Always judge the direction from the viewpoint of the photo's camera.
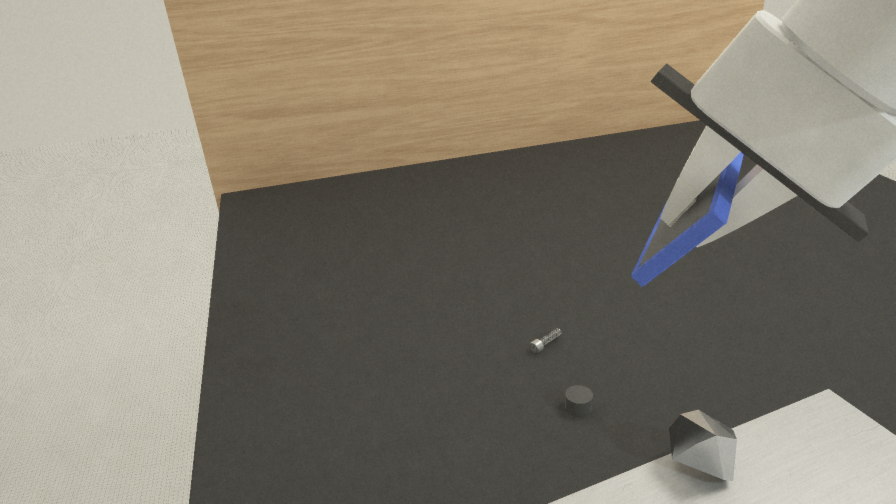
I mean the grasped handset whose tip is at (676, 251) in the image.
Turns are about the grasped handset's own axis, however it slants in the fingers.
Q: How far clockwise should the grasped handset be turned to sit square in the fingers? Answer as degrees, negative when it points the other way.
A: -6.4
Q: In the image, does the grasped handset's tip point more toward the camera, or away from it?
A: Toward
